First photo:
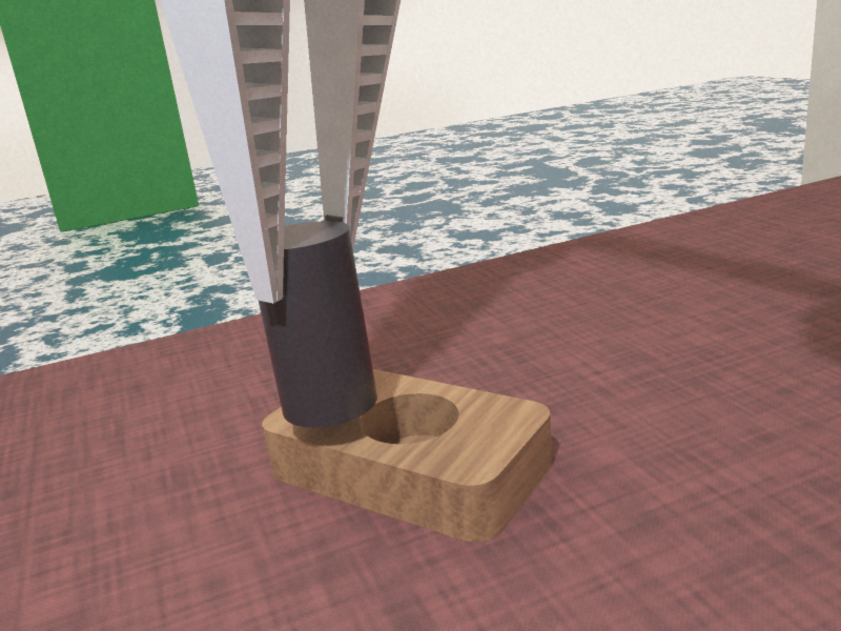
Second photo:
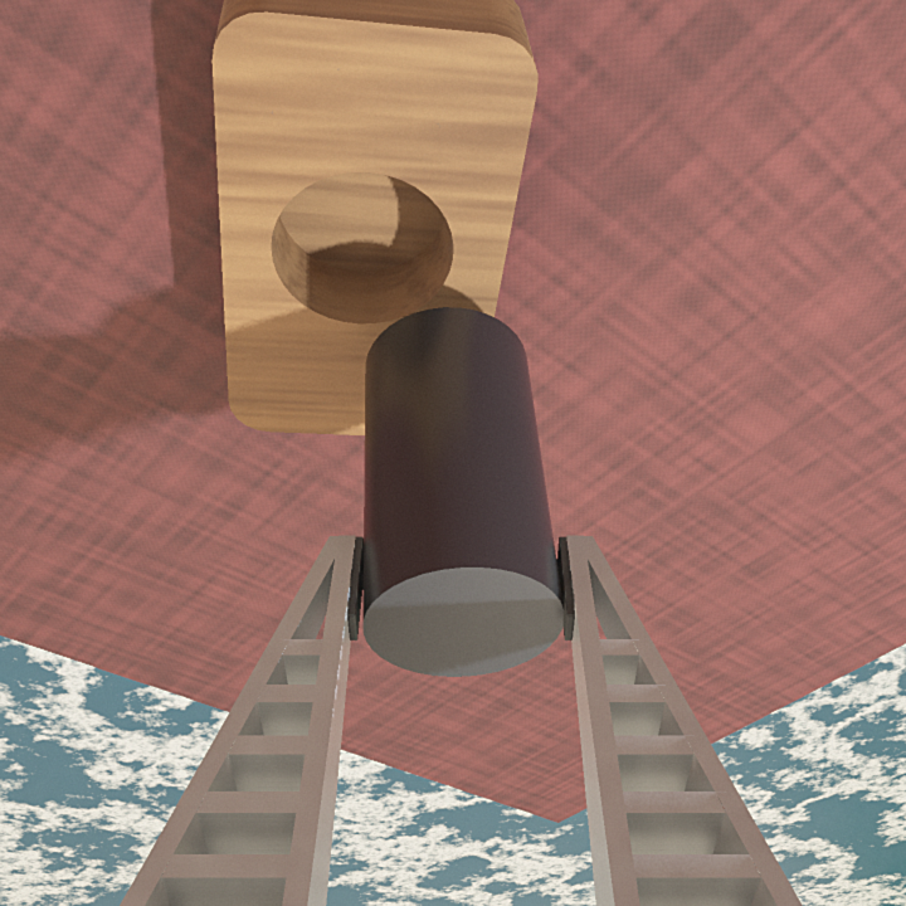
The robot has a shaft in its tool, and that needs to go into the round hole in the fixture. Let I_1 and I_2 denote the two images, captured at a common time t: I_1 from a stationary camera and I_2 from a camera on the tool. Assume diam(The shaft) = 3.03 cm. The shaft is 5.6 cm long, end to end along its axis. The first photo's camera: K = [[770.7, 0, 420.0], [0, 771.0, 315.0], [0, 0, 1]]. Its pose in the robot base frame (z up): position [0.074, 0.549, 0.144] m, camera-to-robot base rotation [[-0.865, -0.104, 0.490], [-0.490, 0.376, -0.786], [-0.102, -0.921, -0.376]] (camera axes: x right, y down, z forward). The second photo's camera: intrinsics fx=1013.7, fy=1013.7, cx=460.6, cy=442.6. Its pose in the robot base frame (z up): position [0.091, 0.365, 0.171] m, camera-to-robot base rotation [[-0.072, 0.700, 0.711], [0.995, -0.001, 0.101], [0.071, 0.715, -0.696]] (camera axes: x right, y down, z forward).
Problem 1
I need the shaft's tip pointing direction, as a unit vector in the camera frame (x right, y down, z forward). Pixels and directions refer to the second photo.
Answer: [-0.06, -0.74, 0.67]
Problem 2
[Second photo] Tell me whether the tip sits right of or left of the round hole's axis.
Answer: Right
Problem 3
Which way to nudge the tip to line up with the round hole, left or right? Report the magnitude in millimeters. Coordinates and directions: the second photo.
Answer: Left, 14.0 mm
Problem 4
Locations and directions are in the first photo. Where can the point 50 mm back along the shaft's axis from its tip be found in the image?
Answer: (301, 252)
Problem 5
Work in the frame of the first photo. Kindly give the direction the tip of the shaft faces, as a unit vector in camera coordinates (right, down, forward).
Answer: [0.13, 0.93, 0.35]
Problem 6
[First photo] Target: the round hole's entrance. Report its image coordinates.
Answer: (409, 417)
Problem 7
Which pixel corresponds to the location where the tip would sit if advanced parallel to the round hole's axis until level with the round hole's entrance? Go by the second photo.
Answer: (443, 336)
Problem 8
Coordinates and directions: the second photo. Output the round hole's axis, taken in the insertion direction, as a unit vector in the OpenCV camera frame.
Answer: [-0.07, -0.71, 0.70]
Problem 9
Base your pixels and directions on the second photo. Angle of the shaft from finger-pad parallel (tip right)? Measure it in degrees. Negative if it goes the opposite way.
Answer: -3
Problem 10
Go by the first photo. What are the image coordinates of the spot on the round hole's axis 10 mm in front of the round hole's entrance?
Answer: (405, 390)
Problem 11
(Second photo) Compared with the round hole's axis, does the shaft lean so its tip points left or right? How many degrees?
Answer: Right, 1°
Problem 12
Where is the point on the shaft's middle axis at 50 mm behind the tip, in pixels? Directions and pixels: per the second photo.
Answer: (461, 595)
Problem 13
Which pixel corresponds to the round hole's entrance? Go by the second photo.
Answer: (363, 252)
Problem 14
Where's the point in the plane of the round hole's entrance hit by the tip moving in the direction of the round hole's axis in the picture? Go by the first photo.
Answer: (334, 430)
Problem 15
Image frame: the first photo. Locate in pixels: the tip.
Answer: (330, 403)
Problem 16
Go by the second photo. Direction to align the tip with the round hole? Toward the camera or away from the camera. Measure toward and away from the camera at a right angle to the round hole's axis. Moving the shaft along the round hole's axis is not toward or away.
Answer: Toward
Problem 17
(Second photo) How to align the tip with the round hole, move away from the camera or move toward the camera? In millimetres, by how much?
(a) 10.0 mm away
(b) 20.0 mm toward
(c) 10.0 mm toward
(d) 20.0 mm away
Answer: b
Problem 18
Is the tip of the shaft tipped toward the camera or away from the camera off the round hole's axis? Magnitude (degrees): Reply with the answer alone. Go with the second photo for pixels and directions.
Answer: Toward, 2°
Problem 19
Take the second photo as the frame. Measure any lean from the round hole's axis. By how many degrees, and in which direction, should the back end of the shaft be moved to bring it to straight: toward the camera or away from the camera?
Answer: 2°, toward the camera
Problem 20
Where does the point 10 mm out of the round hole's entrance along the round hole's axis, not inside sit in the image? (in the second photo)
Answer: (363, 286)
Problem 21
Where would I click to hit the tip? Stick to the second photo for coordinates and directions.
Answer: (446, 369)
